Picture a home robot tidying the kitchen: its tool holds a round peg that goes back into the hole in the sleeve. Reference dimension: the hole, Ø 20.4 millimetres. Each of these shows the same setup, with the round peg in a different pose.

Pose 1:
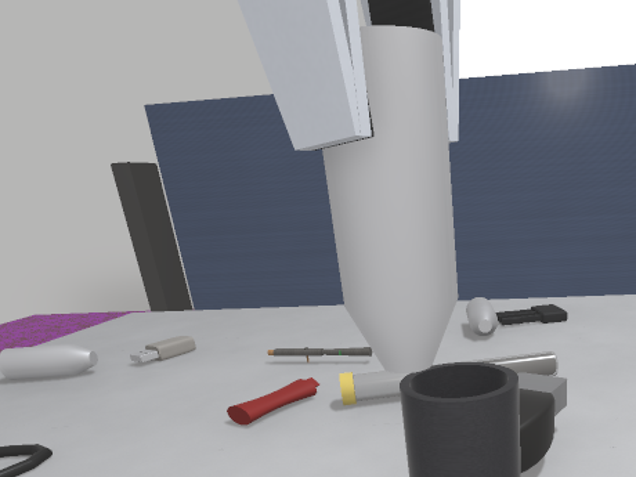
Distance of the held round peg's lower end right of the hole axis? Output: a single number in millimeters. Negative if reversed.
-9

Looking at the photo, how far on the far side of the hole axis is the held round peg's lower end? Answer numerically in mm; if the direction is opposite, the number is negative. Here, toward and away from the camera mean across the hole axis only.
-10

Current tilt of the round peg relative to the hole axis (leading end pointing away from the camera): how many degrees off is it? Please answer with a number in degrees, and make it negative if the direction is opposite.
0
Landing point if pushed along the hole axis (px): [412, 401]

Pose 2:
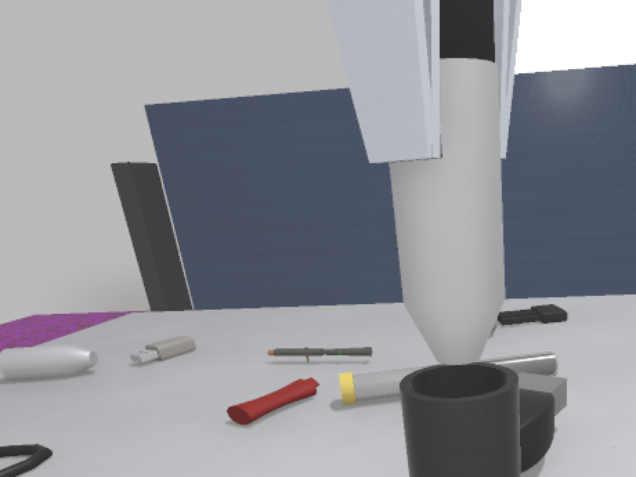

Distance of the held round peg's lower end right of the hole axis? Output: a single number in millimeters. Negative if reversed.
0

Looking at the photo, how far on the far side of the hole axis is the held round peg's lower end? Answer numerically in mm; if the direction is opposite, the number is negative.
0

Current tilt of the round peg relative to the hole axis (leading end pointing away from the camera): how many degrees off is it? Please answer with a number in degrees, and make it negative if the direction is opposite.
0
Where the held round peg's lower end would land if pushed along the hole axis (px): [459, 380]

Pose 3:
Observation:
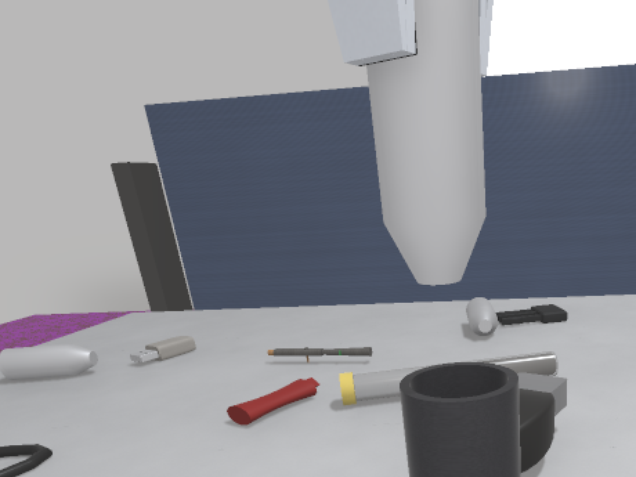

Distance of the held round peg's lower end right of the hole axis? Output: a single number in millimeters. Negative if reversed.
-3

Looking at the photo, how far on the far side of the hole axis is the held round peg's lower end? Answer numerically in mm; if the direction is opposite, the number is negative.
6

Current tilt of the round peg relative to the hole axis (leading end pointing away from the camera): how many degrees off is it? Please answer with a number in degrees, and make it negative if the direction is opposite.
2
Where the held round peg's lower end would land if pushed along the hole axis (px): [446, 372]

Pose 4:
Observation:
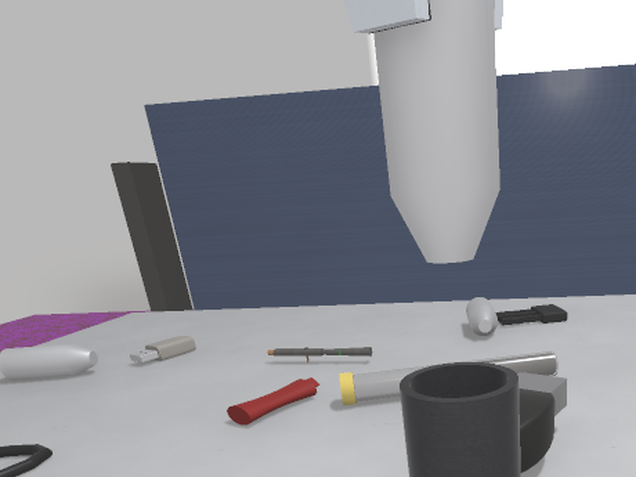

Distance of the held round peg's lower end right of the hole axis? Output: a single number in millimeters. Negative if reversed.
0

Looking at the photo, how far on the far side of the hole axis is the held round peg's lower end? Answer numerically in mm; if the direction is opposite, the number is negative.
0

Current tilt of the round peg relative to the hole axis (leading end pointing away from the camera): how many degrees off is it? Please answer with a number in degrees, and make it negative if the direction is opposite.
0
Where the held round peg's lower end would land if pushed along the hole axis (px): [458, 380]
